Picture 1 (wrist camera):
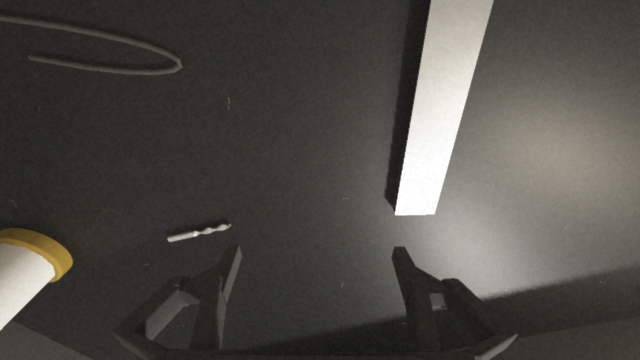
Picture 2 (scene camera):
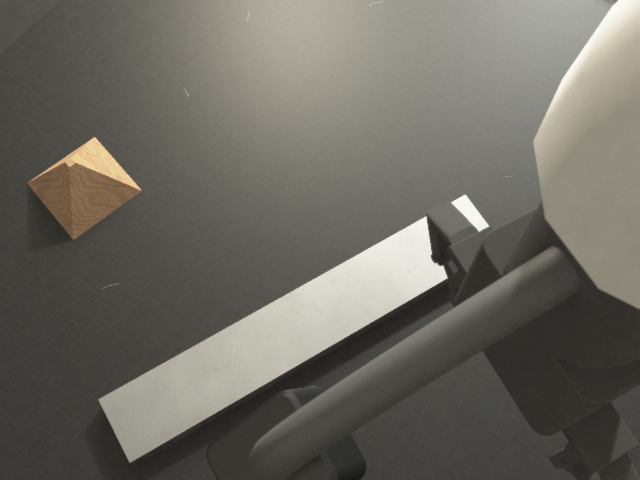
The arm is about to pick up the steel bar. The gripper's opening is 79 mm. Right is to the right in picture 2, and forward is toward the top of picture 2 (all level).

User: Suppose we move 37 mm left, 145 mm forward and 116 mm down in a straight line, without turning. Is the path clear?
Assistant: Yes
